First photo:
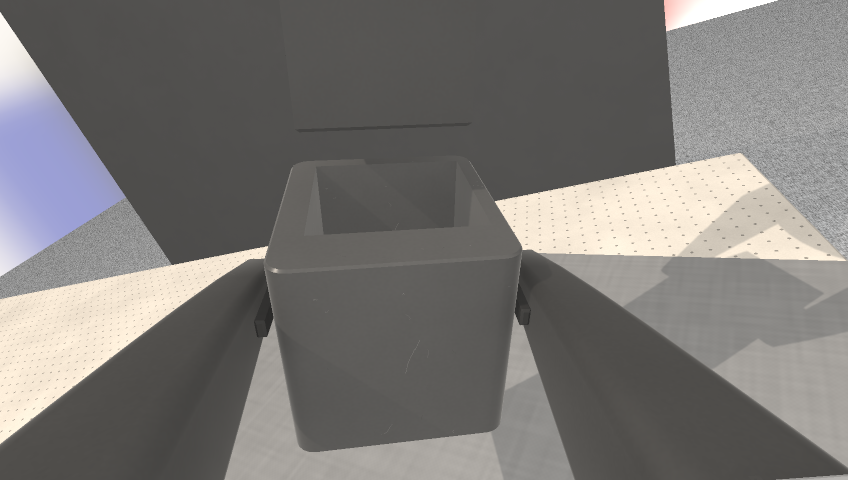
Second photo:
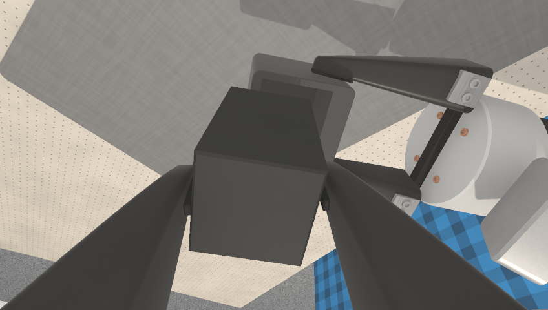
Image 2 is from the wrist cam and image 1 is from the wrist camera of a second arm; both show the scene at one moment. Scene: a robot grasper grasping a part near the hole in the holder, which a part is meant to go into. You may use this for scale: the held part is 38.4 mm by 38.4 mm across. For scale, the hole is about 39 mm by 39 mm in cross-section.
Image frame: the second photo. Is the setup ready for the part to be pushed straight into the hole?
Not yet. Swing the part's back end 5° to the right, pivoting on its tip. Move the part 14.3 mm to the right and 3.6 mm away from the viewer. Then guide it straight in.
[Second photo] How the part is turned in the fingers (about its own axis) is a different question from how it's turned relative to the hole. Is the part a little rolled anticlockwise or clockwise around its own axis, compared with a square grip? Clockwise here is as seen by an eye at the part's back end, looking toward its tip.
Clockwise
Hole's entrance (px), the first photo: (393, 192)
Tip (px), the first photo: (379, 114)
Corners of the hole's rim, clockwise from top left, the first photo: (316, 166), (456, 160), (491, 224), (303, 235)
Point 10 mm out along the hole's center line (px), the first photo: (391, 152)
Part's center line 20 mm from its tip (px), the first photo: (375, 28)
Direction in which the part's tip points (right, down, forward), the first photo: [0.00, 0.91, 0.41]
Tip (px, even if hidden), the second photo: (264, 128)
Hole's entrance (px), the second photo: (290, 119)
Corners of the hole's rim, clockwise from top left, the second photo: (262, 78), (333, 91), (314, 154), (250, 144)
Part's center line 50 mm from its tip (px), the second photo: (257, 181)
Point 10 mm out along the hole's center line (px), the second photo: (292, 126)
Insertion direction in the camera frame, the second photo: [-0.07, -0.47, 0.88]
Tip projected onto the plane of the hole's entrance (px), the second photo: (263, 118)
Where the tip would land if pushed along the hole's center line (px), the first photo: (381, 170)
